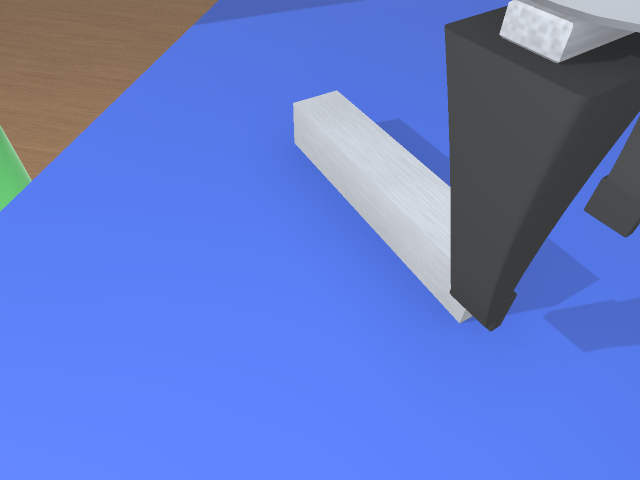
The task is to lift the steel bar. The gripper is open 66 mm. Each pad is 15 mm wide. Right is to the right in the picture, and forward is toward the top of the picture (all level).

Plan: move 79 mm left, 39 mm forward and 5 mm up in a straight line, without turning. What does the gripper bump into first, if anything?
Nothing
